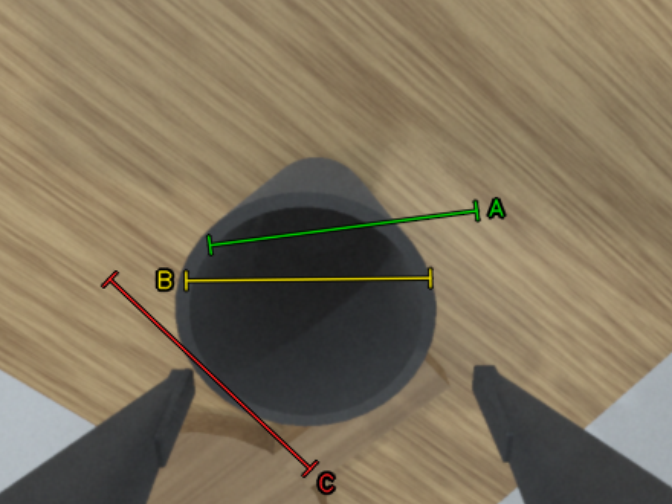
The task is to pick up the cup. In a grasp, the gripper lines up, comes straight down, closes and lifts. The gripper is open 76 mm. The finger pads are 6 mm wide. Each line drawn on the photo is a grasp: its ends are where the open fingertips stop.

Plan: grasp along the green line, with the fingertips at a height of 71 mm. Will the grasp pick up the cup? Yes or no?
No
